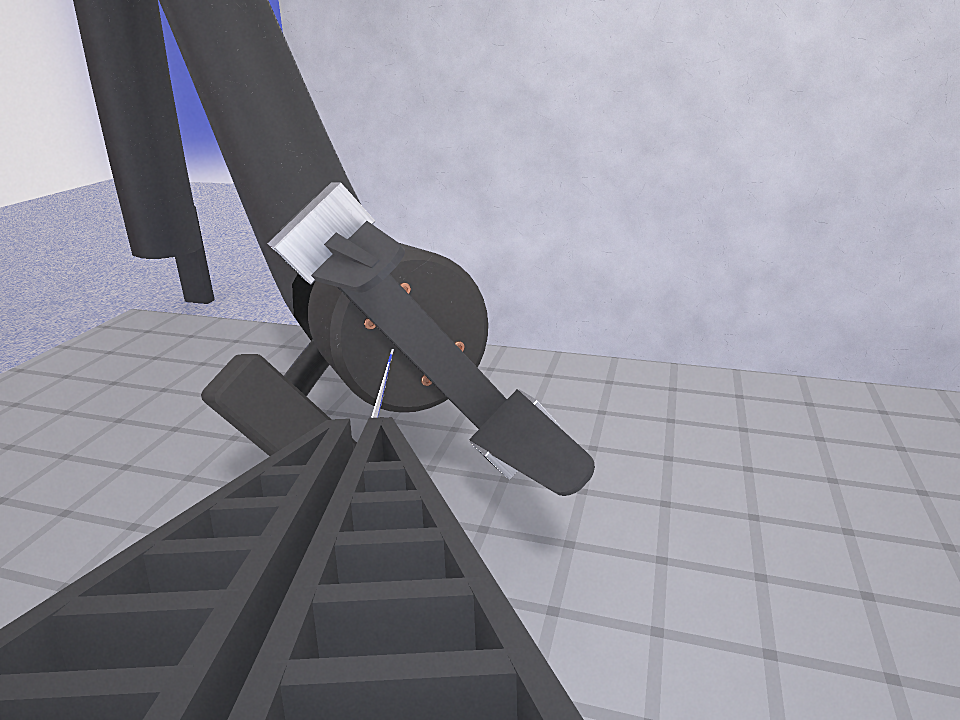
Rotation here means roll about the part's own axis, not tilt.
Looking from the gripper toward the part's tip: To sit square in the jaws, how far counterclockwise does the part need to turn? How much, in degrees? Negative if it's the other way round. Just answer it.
+16
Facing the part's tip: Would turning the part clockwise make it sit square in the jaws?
yes
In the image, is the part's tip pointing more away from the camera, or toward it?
away
